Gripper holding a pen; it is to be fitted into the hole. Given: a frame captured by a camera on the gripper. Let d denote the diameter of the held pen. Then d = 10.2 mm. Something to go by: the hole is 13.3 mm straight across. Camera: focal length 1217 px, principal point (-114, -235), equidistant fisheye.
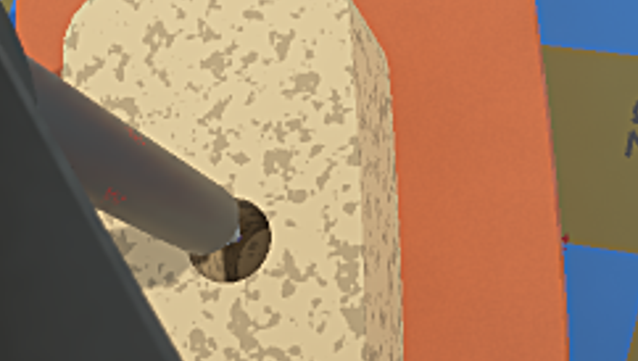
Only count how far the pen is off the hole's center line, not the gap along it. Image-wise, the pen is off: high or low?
High
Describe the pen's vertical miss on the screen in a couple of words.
Too far up
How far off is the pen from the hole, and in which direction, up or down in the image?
1 mm up
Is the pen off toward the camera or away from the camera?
toward the camera
